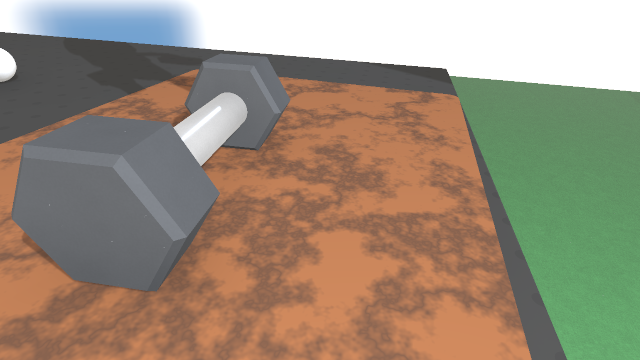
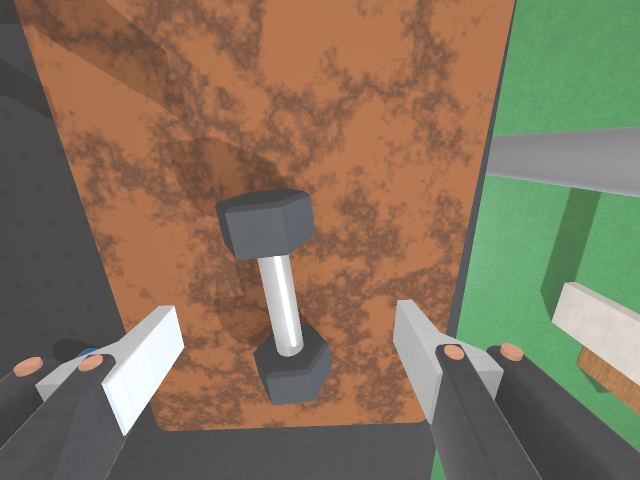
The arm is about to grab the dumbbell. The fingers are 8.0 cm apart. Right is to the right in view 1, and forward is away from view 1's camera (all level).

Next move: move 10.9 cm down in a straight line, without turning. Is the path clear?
No
